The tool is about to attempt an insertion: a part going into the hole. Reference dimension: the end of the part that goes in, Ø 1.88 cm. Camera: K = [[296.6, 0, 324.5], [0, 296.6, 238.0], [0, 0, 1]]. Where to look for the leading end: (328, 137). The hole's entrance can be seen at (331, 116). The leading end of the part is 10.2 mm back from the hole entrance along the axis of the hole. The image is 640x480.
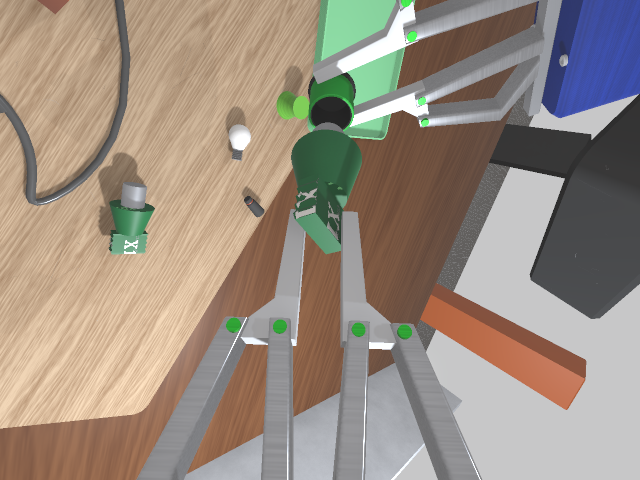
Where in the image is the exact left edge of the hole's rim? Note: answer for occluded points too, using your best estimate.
(311, 115)
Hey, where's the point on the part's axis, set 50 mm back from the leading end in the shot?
(323, 204)
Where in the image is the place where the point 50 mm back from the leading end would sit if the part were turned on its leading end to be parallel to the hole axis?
(325, 208)
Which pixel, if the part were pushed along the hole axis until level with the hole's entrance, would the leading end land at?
(328, 125)
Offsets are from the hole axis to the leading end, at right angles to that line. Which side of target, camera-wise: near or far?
Far.
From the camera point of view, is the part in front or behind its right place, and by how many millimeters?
Behind, 6.1 mm
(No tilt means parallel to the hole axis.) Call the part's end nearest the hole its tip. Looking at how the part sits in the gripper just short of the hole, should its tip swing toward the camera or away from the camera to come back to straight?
Its tip should swing 3.4° toward the camera.
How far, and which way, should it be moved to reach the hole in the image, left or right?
1.3 mm right
